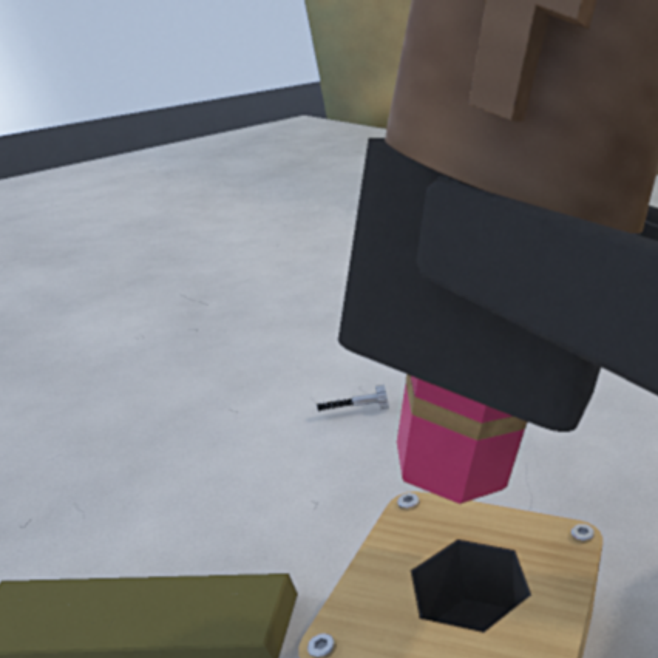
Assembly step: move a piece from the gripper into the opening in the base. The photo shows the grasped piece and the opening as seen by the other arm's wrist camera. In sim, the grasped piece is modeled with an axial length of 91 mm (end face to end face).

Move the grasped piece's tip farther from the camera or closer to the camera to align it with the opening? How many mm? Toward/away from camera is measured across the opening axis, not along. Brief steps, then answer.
Lower end at (450, 469), opening at (469, 582)
Gap along the axis ≈ 25.9 mm
Pushed straight in, it lands at (460, 554)
Its miss has a component of 29.1 px farther from the camera
Scale that way ≈ 3.12 px/mm
Offset = 29.1 / 3.12 = 9.3 mm
Answer: closer, 9.3 mm

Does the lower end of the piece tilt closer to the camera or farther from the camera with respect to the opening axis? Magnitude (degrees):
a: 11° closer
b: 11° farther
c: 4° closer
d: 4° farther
c

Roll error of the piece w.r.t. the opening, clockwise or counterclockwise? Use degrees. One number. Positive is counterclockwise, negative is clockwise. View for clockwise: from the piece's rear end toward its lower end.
-2

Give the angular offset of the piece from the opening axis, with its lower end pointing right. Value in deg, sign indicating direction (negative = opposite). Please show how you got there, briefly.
Lower end at (450, 469)
50 mm back along its center line: (511, 201)
If it were straight, that would be at (420, 195)
The difference has a component of 92.2 px right
At about 6.69 px/mm, that's 92.2 / 6.69 = 13.8 mm
Its rear end leans asin(13.8 / 50) = 16° that way, so its lower end points left
Answer: -16
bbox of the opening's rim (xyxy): [413, 541, 527, 629]
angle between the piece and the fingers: 90°
